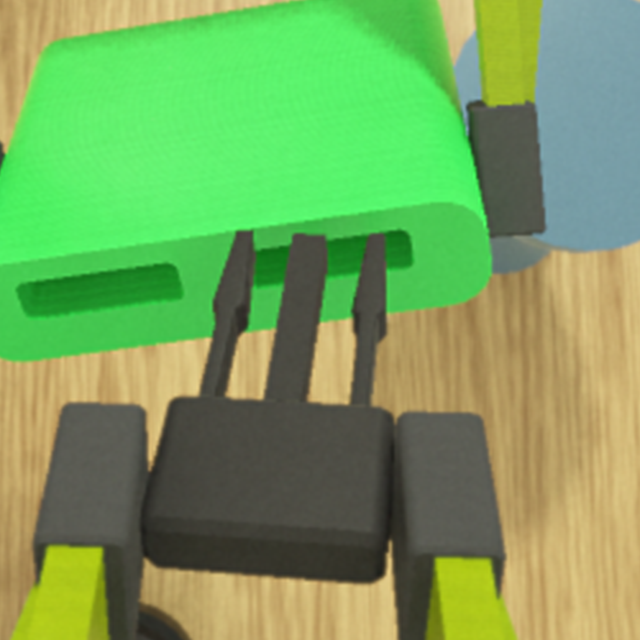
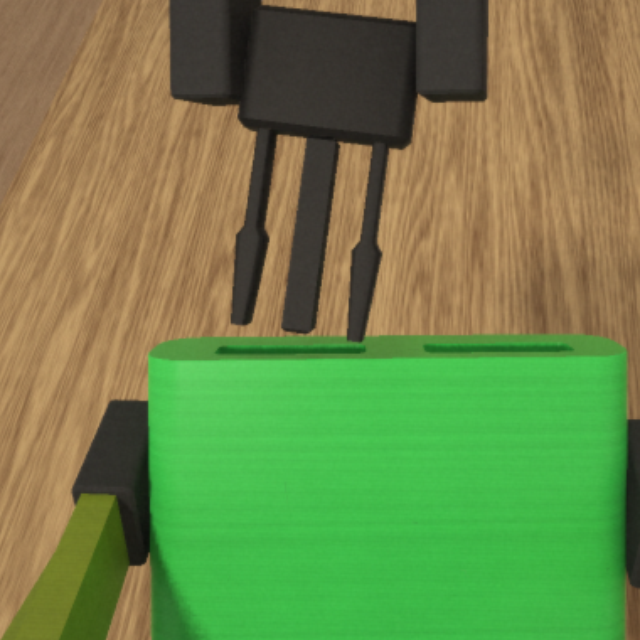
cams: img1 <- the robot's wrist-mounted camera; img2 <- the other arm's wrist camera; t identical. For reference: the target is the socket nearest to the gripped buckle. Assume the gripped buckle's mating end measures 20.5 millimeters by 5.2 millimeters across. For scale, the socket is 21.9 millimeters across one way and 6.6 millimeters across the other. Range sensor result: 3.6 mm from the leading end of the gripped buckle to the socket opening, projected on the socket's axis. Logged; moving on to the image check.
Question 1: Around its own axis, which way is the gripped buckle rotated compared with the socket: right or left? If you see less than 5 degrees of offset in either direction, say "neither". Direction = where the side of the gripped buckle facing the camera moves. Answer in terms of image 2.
left
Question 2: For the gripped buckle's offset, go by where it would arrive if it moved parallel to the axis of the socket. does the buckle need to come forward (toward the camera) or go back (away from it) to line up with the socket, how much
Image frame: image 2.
back, 5.4 mm
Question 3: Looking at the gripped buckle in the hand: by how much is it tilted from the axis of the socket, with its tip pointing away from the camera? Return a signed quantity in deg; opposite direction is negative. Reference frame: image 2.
-3
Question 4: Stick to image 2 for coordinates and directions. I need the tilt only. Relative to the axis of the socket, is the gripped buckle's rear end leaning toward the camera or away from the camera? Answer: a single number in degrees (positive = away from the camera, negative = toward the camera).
3
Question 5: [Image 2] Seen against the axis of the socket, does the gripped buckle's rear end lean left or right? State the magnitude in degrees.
8 degrees right
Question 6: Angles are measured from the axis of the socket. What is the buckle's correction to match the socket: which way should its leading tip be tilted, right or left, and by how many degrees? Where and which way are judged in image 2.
Right, 8 degrees
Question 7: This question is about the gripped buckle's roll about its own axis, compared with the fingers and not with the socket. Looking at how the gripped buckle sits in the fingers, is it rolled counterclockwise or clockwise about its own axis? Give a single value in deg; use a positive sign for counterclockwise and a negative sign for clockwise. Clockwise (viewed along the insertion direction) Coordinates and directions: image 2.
5
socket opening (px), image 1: (327, 260)
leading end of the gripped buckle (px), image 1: (311, 246)
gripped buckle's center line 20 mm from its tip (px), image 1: (291, 367)
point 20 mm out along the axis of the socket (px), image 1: (331, 368)
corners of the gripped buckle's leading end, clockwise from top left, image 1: (236, 228), (384, 233), (386, 264), (240, 259)
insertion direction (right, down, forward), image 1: [0.02, -0.52, 0.85]
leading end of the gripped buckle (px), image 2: (298, 331)
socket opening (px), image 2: (291, 349)
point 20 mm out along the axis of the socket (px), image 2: (290, 213)
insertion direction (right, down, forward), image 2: [0.00, 1.00, 0.03]
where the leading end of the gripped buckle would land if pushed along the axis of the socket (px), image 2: (298, 357)
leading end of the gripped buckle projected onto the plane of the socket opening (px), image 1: (310, 228)
